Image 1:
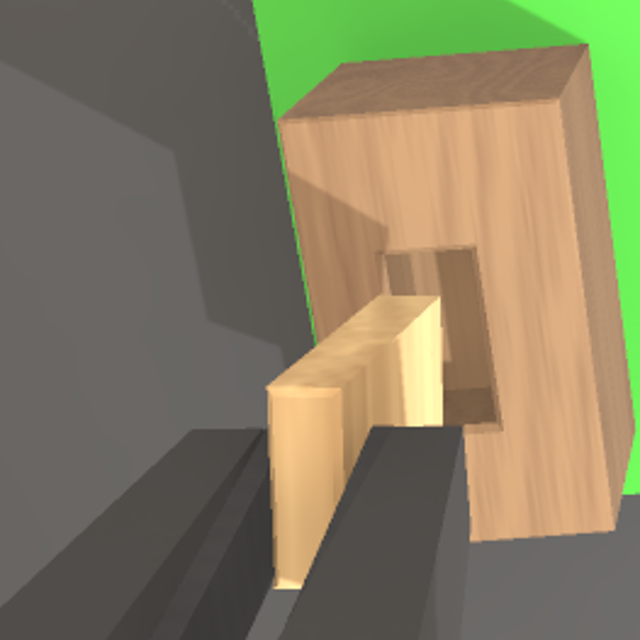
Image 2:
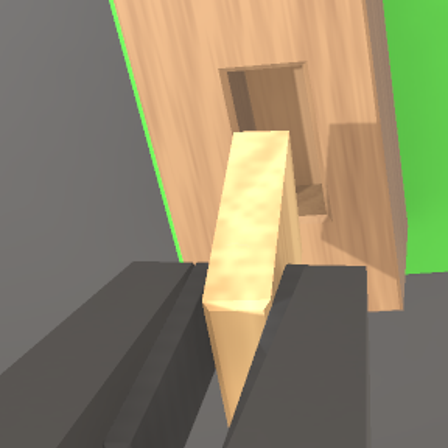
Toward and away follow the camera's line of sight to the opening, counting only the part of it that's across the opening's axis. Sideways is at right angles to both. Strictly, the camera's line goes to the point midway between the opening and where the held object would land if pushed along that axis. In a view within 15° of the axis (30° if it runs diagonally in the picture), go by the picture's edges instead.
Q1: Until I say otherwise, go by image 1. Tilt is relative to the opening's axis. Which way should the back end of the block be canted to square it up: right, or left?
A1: It should be canted right.

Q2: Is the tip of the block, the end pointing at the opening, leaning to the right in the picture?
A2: Yes

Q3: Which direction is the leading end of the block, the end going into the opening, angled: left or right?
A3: right

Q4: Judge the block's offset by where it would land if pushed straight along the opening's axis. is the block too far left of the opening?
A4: yes

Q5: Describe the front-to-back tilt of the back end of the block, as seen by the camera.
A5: Leaning toward the camera

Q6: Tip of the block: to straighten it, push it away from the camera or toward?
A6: Toward

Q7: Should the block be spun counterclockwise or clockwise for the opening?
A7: Counterclockwise
